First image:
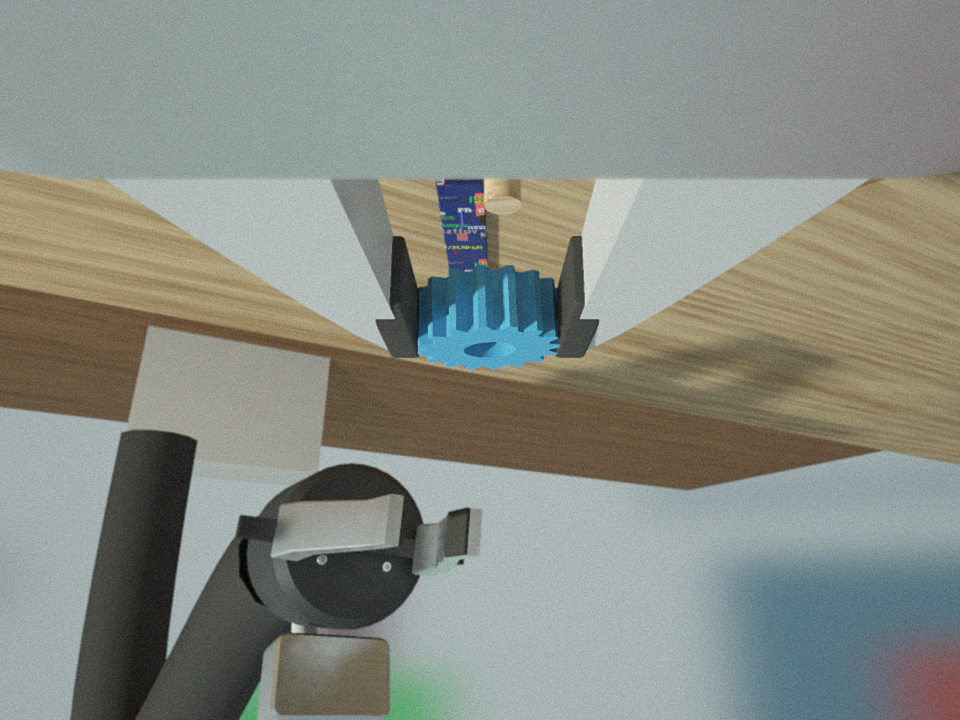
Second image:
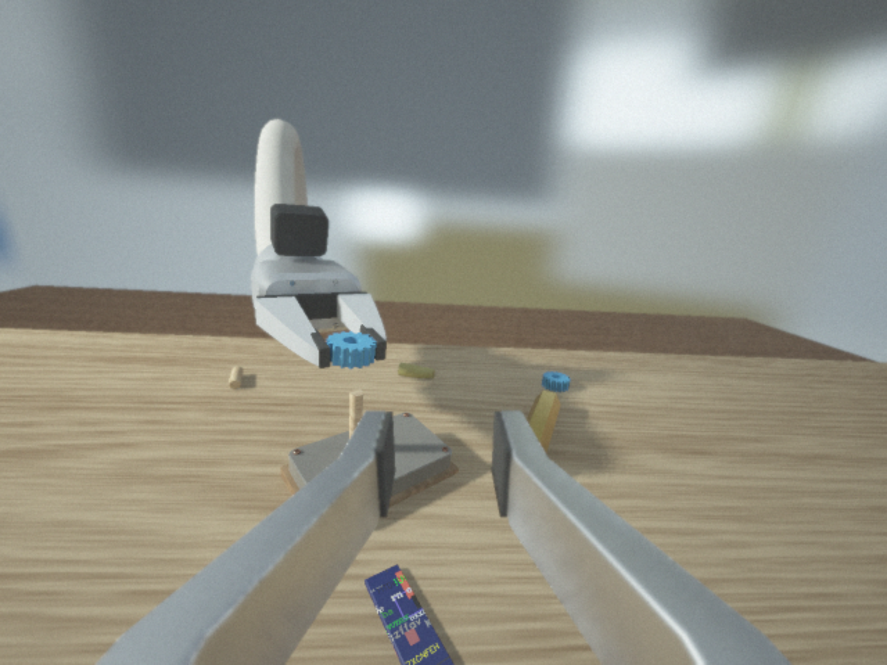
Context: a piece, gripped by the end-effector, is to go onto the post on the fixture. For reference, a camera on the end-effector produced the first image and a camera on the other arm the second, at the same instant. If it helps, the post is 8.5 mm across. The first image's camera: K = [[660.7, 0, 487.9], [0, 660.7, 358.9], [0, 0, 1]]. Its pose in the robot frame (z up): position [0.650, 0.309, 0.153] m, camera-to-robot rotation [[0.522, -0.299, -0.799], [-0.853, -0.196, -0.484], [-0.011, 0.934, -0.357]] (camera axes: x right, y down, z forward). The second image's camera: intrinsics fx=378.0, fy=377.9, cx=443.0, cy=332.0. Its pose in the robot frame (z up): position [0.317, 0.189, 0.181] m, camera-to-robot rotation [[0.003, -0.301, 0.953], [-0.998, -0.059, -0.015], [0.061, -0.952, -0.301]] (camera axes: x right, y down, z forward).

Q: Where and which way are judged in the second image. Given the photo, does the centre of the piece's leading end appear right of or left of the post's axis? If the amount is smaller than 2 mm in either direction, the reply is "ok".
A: Left
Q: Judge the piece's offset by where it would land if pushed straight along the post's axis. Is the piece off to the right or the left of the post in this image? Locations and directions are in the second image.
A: The left
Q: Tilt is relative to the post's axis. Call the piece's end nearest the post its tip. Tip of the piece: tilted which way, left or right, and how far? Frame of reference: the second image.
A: 2° to the left
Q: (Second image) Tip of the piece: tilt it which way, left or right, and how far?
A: 2° to the right
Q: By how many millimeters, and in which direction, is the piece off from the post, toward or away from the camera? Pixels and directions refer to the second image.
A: 2 mm away from the camera
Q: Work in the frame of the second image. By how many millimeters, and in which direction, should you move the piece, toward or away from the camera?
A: 2 mm toward the camera
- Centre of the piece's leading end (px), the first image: (487, 293)
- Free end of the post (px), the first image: (502, 205)
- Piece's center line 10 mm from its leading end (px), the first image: (489, 338)
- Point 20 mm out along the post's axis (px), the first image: (503, 286)
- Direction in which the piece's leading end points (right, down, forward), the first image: [-0.03, -0.96, 0.28]
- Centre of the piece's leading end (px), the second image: (350, 358)
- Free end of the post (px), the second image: (356, 392)
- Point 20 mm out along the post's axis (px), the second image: (357, 365)
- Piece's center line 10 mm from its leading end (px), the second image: (351, 344)
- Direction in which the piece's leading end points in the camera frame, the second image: [-0.14, 0.93, 0.34]
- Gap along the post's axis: 23 mm
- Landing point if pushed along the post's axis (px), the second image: (349, 390)
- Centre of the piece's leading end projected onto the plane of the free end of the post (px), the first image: (487, 196)
